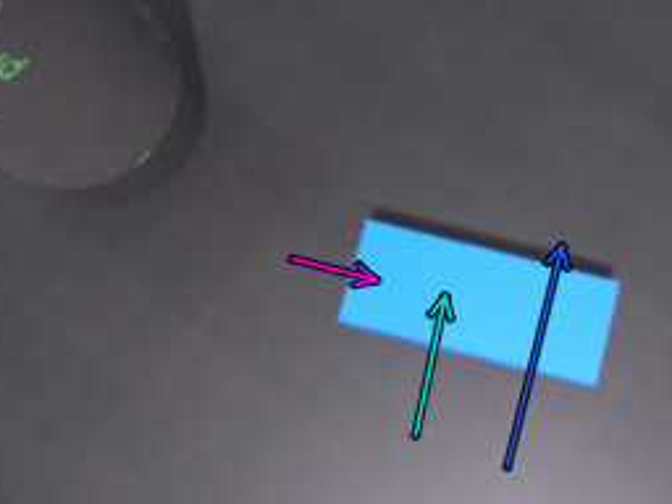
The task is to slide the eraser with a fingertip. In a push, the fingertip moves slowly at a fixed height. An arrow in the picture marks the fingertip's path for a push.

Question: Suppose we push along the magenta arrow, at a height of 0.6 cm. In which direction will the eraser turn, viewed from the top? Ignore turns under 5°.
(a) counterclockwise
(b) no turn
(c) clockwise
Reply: b
